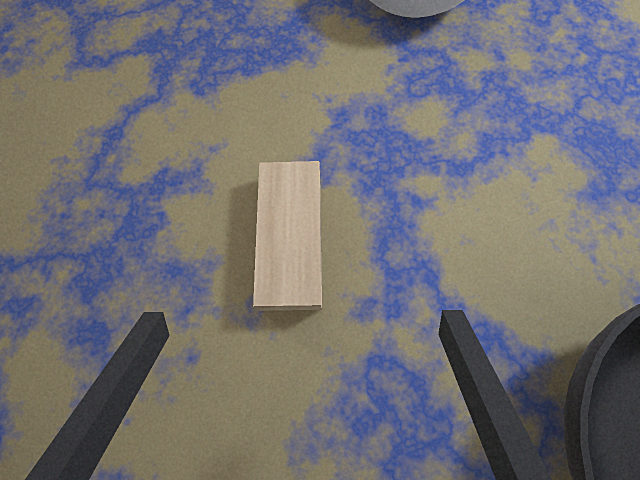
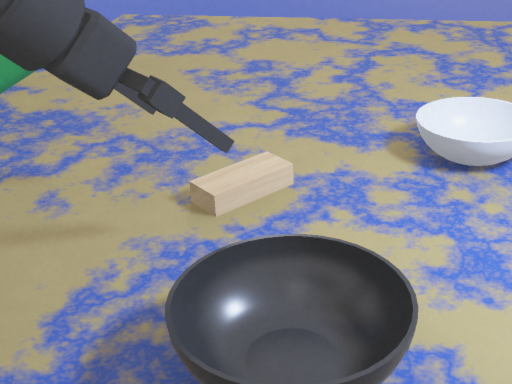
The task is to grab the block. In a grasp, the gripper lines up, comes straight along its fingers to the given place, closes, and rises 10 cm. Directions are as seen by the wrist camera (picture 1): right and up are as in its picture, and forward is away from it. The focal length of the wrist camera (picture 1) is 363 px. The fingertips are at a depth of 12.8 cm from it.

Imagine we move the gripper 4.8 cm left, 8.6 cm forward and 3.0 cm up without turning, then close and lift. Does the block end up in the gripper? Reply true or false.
false
